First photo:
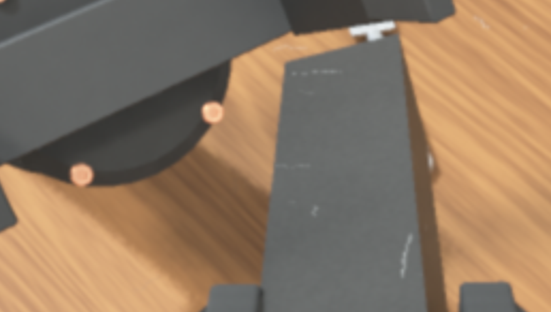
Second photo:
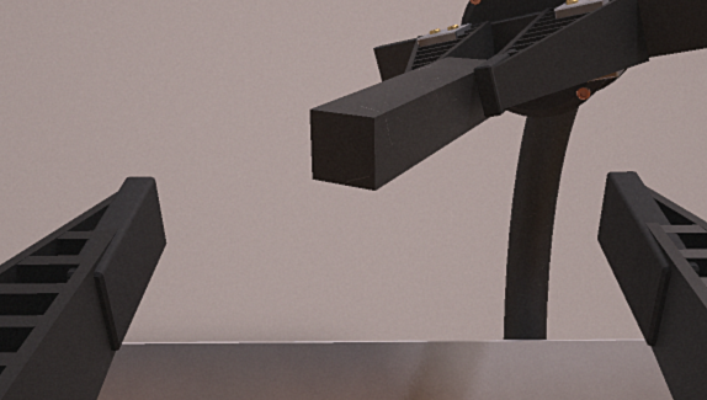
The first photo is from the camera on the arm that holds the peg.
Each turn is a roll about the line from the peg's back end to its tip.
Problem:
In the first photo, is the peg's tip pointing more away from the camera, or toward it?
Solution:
Away
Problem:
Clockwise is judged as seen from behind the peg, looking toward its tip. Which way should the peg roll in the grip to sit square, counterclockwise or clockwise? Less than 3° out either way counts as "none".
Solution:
Clockwise
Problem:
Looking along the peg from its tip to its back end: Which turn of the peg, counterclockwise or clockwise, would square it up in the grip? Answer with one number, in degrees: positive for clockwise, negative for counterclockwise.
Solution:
-14
